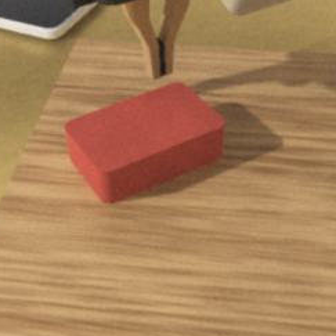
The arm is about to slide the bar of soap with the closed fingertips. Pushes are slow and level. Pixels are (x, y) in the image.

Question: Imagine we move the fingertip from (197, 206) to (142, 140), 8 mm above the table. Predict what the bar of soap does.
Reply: It slides along with almost no turn.
